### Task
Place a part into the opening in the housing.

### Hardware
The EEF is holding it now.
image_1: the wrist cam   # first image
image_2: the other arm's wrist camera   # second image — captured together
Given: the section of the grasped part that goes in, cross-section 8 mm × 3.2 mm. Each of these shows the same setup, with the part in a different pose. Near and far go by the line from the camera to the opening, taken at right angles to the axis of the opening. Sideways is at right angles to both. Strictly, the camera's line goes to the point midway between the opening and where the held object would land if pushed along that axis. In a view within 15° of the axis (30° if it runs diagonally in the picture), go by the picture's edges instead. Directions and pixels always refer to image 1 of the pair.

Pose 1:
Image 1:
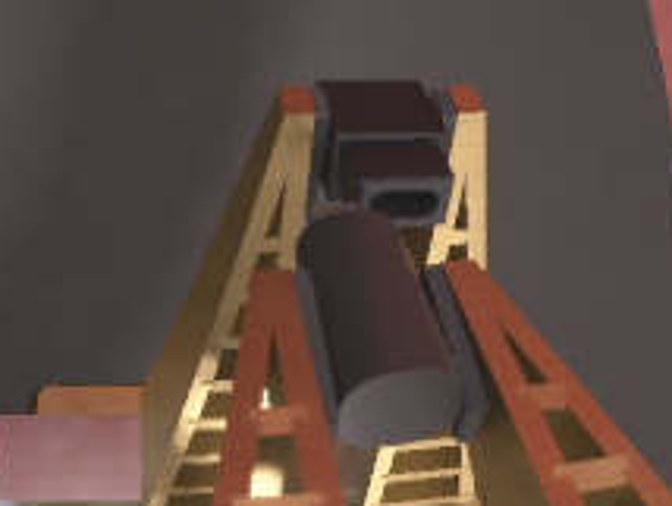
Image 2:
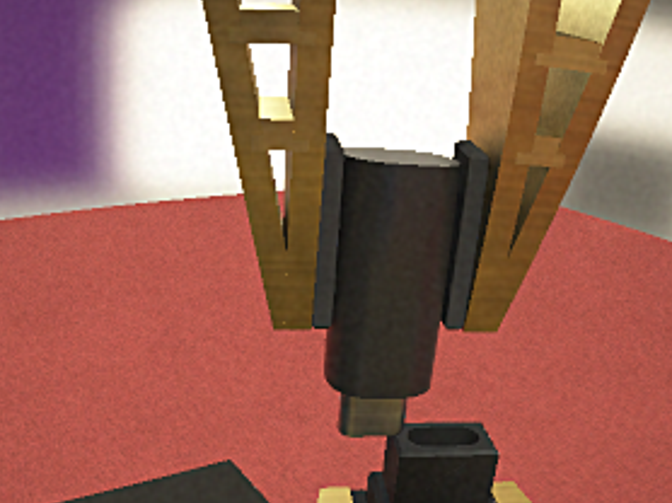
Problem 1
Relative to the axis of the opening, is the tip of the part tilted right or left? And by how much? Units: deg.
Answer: 1 degree left
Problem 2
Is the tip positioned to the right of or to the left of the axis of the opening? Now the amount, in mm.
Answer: 8.4 mm left
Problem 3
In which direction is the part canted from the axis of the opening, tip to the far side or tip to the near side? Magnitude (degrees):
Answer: 0 degrees

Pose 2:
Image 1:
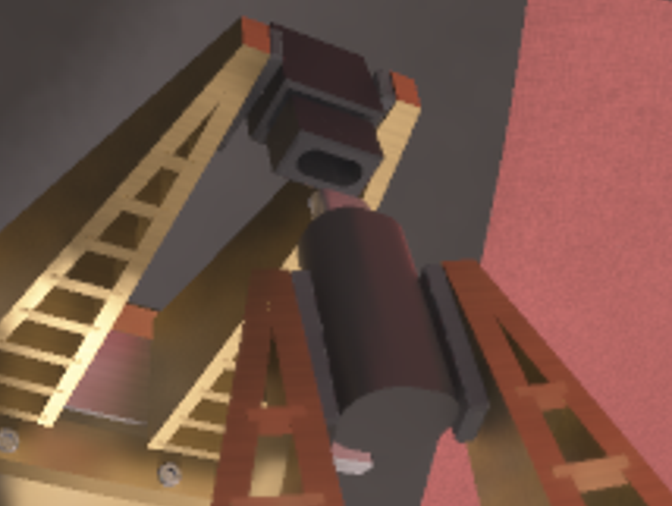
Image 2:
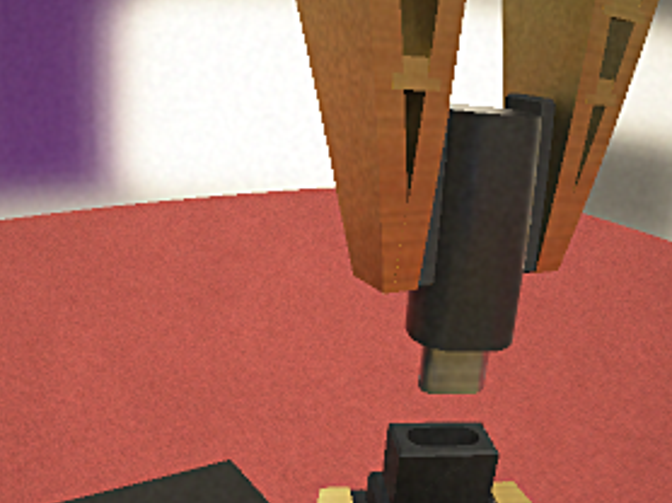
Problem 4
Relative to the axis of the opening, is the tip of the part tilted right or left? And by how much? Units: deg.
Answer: 0 degrees
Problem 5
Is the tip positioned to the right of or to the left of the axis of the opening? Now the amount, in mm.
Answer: 0.0 mm
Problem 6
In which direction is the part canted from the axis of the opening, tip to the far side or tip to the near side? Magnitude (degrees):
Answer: 0 degrees

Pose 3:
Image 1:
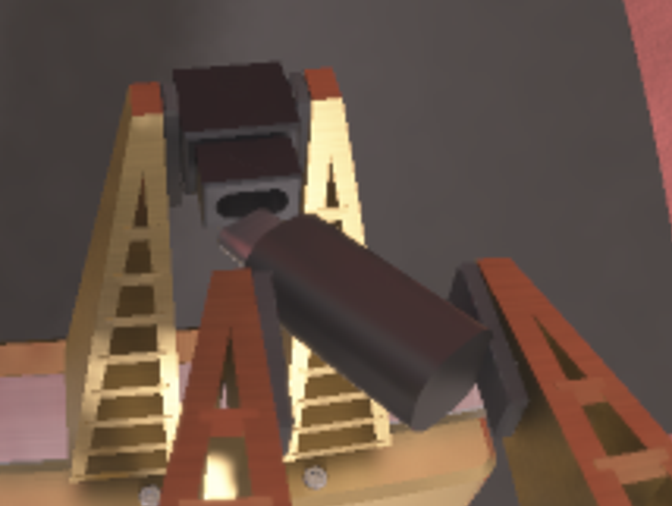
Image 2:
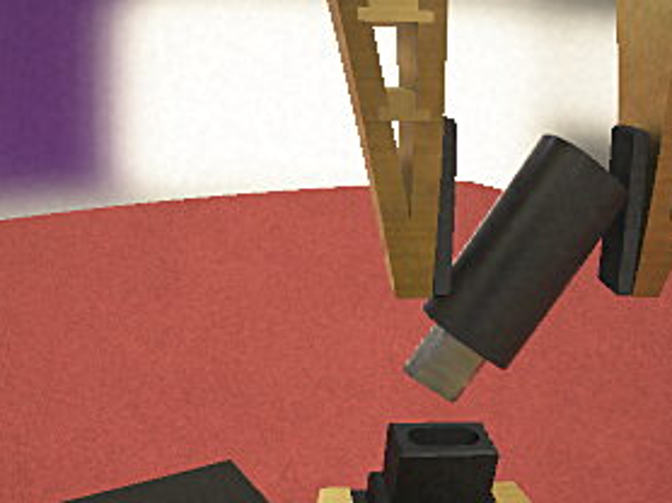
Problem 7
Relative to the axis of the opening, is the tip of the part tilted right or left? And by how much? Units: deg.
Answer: 32 degrees left
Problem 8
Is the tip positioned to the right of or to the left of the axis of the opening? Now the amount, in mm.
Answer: 1.8 mm left

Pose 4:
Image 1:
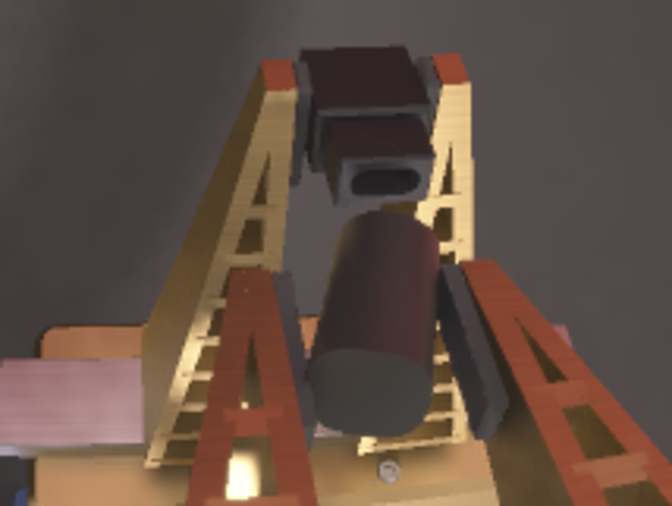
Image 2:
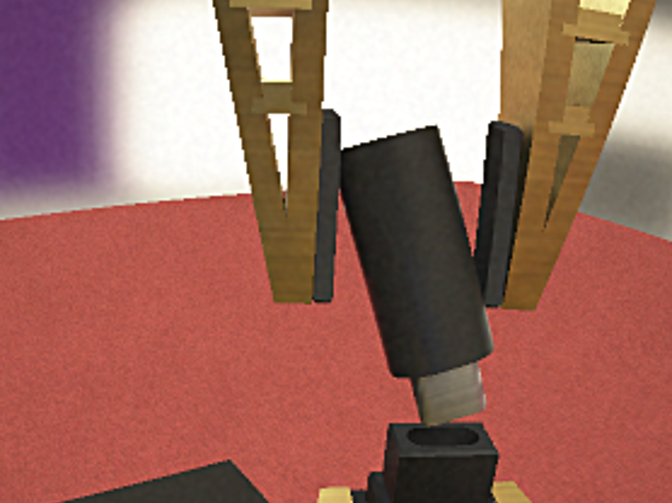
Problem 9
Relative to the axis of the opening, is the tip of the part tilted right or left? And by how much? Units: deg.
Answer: 12 degrees right
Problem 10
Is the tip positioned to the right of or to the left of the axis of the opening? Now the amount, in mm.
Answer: 0.9 mm left
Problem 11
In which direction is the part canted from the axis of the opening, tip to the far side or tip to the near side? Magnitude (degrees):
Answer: 18 degrees to the far side

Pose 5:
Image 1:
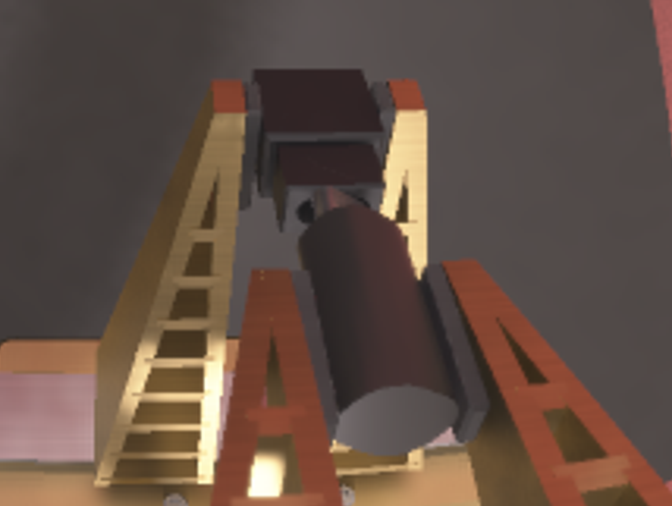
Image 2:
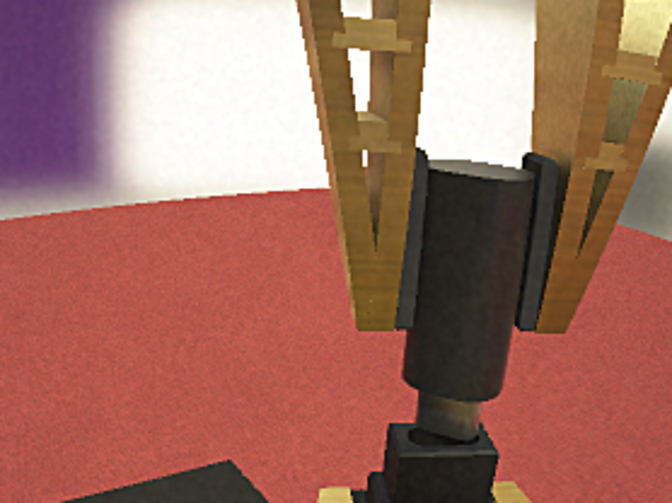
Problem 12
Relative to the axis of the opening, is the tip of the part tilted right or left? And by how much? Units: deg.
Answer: 0 degrees
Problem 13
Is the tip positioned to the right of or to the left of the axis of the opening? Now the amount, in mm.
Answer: 1.0 mm right
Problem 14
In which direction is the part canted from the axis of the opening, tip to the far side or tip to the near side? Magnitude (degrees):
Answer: 0 degrees

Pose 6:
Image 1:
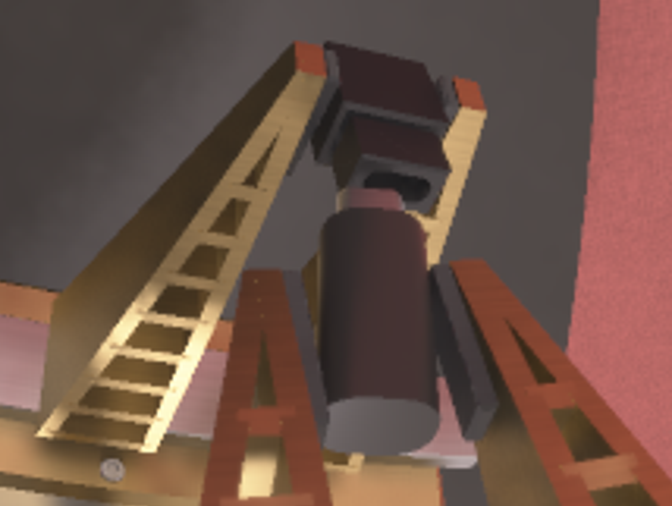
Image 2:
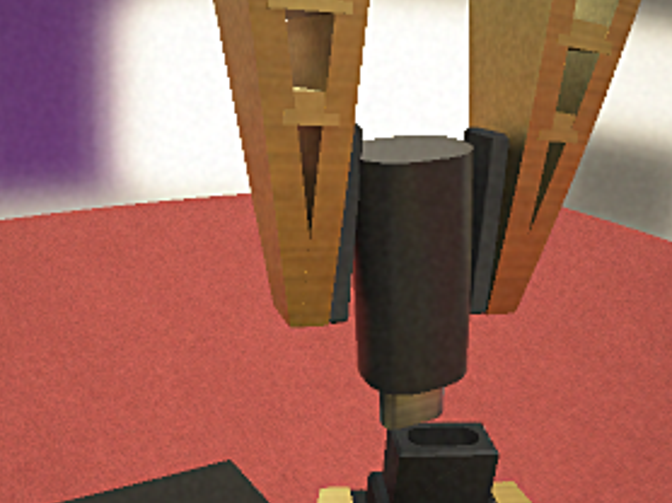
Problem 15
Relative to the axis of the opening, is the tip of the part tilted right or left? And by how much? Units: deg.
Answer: 9 degrees right
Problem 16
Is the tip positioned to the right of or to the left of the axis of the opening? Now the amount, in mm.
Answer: 3.6 mm left
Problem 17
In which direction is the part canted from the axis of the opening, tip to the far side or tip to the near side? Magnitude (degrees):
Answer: 0 degrees
